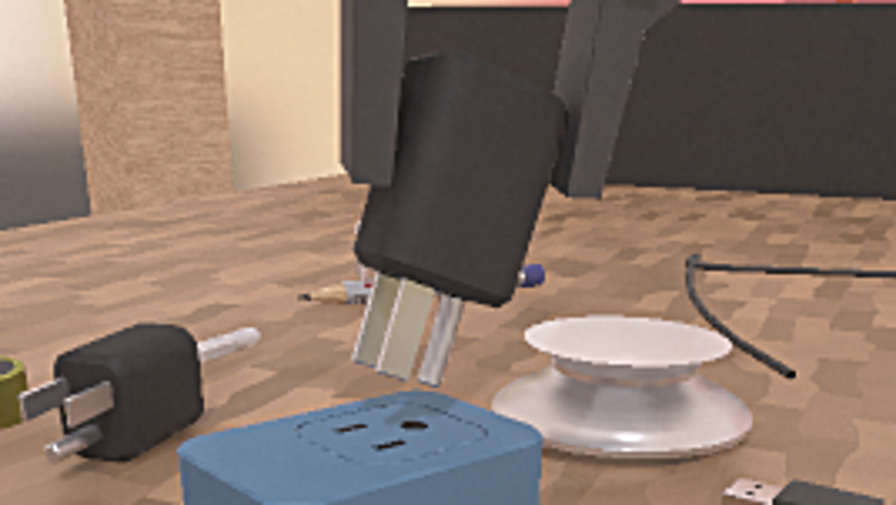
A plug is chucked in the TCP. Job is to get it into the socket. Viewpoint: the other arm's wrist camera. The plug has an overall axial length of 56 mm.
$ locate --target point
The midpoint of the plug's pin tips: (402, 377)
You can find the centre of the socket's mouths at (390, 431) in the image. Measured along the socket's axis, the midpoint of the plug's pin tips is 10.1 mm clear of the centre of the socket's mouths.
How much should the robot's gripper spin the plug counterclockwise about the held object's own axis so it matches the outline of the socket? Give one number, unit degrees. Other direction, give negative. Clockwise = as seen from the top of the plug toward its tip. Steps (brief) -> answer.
Across its tip, its midline runs from (364, 366) to (438, 387)
Matched to the socket, that would run from (370, 369) to (432, 385)
So it's rolled about 15° clockwise
=> 15
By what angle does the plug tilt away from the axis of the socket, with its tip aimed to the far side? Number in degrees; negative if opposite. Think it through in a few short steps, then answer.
If it were straight, the plug would be seen about 74° from end-on
It's seen about 87° from end-on
Its top leans 87 - 74 = 13° to the far side, so its tip points to the near side
=> -13
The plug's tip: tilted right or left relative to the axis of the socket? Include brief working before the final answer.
Tip at (402, 377)
50 mm back along its center line: (480, 115)
If it were straight, that would be at (400, 95)
The difference has a component of 81.9 px right
At about 5.58 px/mm, that's 81.9 / 5.58 = 14.7 mm
Its top leans asin(14.7 / 50) = 17° that way, so its tip points left
=> Left
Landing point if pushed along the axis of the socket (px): (402, 427)
